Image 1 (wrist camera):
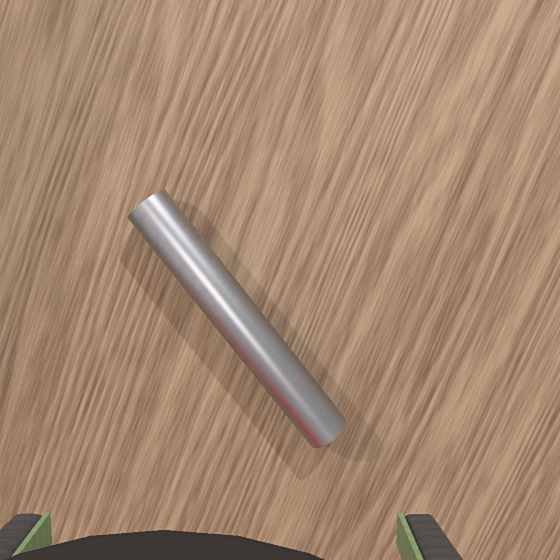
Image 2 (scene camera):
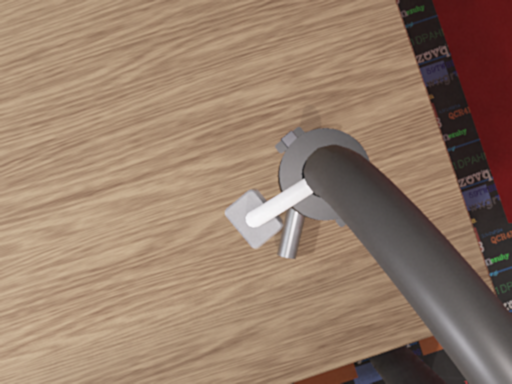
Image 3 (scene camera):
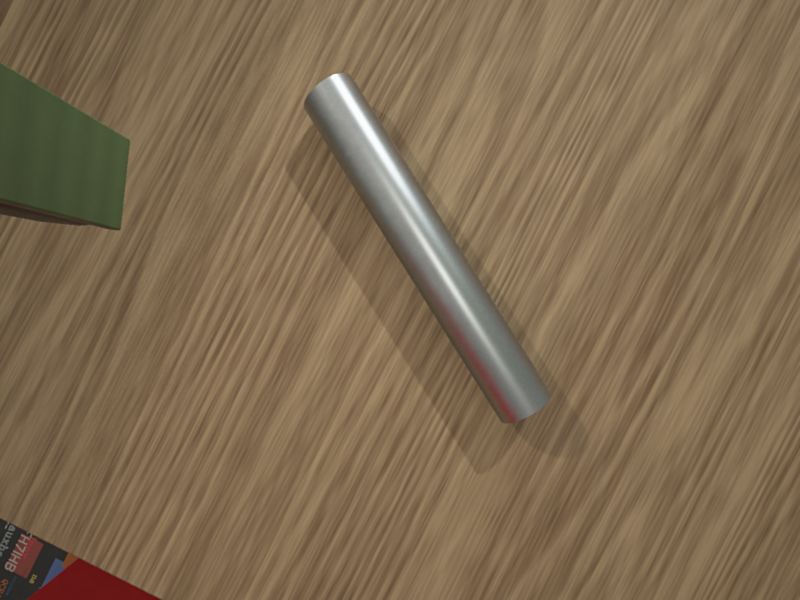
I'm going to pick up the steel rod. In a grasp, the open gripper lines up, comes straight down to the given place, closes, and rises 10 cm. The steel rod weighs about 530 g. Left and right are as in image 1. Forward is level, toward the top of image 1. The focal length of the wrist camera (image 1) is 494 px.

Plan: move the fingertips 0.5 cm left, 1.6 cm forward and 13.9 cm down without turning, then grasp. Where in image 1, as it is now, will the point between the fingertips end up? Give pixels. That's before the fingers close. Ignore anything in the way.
(240, 323)

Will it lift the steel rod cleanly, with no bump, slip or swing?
No
